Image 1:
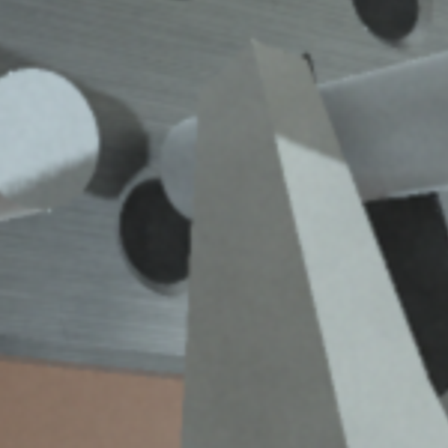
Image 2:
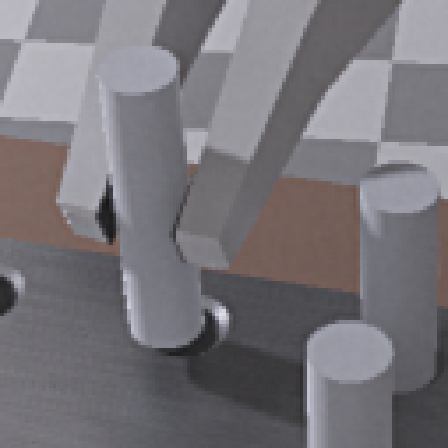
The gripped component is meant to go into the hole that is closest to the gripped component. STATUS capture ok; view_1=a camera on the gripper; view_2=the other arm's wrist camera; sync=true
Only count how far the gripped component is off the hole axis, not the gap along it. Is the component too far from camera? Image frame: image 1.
Yes
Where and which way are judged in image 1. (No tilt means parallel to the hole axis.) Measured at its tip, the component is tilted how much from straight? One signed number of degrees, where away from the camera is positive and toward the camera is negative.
-2°
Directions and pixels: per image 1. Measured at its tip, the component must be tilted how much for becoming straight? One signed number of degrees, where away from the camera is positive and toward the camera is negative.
+2°
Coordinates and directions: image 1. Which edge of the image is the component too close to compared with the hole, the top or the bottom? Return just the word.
top
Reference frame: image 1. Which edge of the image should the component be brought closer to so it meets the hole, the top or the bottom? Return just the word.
bottom
